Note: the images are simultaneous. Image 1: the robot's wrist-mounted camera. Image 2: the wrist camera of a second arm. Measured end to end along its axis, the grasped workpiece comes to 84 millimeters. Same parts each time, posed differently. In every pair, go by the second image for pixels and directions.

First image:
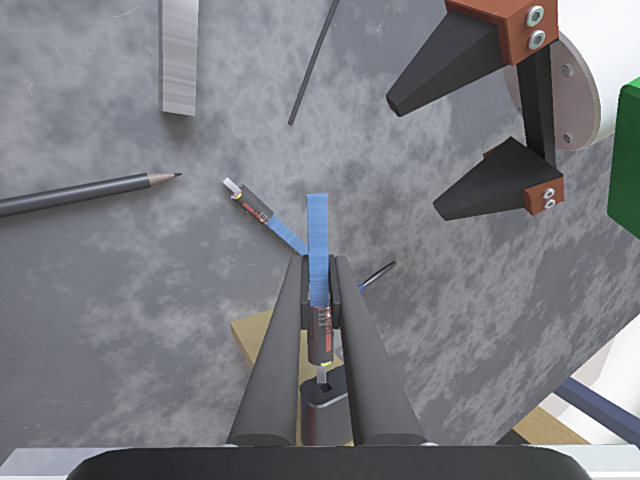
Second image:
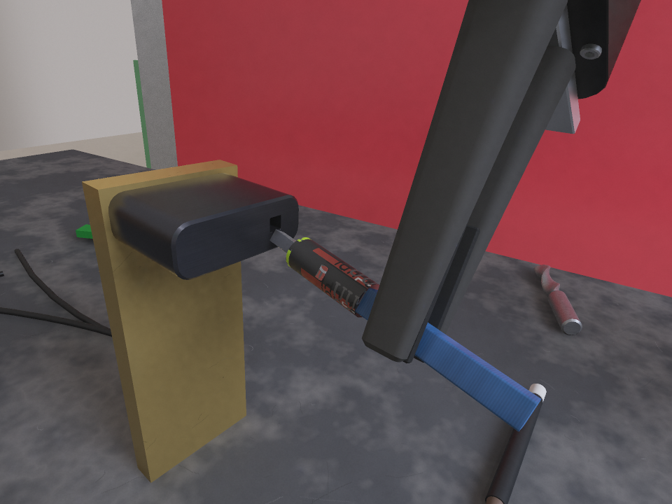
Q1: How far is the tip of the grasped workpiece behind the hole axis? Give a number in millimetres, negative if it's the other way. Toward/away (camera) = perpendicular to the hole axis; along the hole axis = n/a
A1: +2.0
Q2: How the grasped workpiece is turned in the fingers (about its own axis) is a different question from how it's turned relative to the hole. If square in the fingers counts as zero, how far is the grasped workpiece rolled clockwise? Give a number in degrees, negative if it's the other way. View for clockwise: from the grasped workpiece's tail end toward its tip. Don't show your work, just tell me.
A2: 0
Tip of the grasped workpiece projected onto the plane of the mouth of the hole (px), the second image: x=275, y=235

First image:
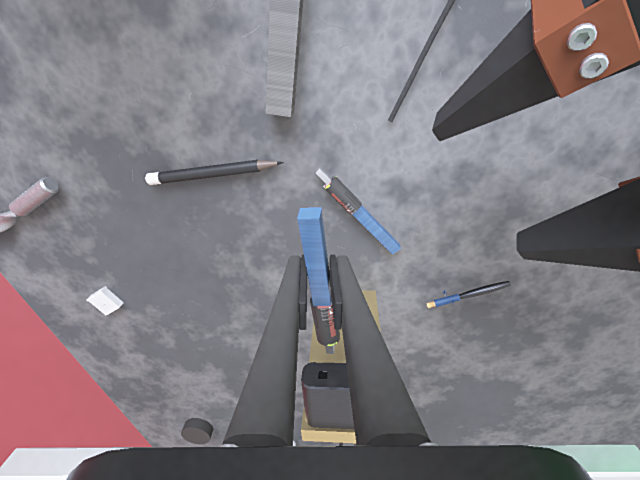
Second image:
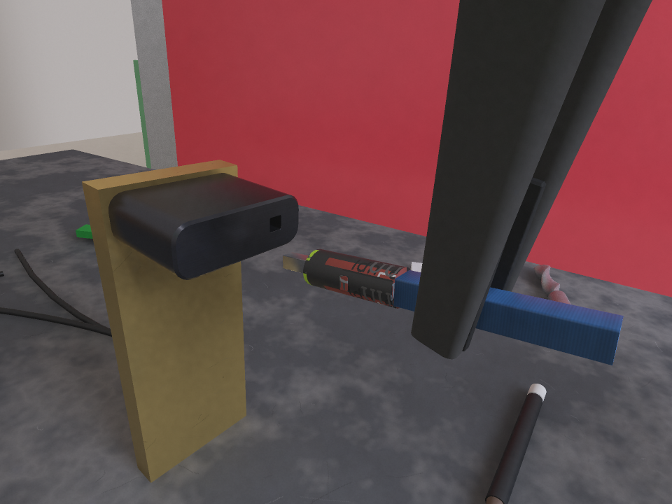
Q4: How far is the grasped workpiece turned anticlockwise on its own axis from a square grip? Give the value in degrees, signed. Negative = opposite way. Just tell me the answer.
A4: -8
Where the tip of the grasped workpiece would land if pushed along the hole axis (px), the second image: x=266, y=250

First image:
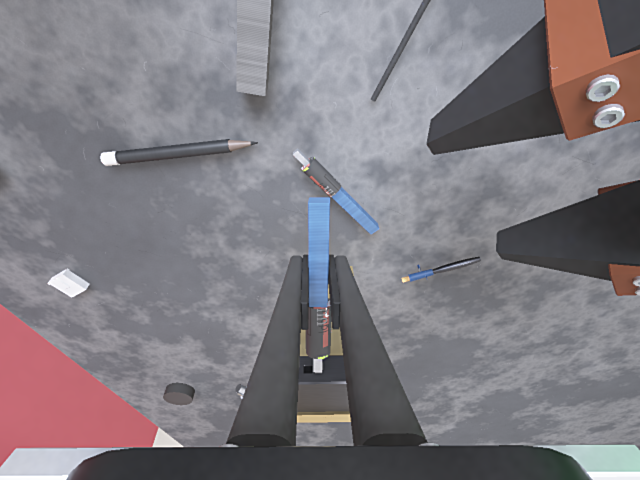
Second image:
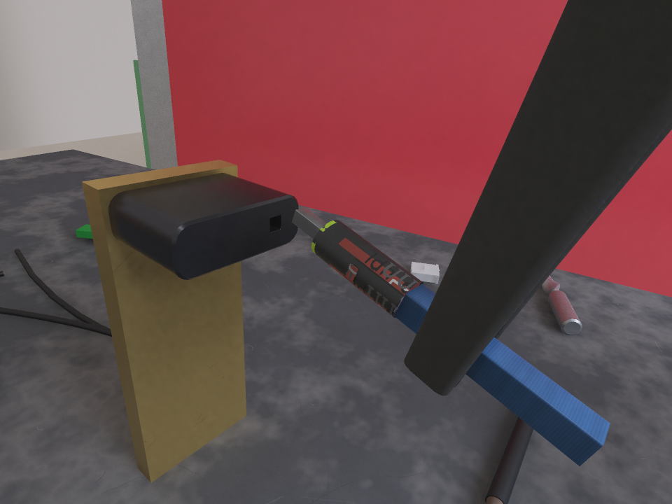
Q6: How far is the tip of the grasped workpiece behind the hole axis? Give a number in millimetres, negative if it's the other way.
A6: -8.6
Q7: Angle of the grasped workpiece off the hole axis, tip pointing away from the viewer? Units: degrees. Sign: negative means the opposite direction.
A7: -7
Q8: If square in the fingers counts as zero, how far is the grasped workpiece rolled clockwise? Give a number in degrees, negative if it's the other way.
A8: +4
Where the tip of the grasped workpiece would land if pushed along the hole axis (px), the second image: x=262, y=201
